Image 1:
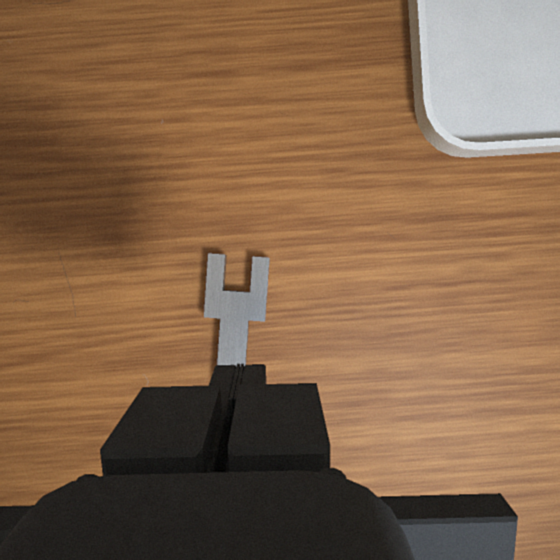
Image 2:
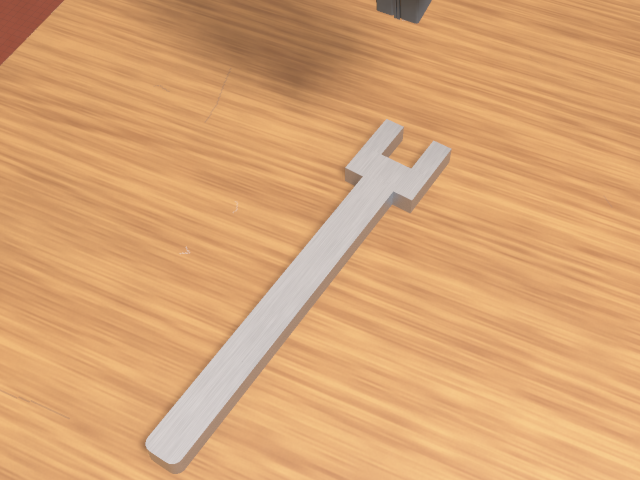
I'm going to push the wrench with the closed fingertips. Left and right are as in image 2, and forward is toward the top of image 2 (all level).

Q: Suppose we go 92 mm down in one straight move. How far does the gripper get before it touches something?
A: All the way
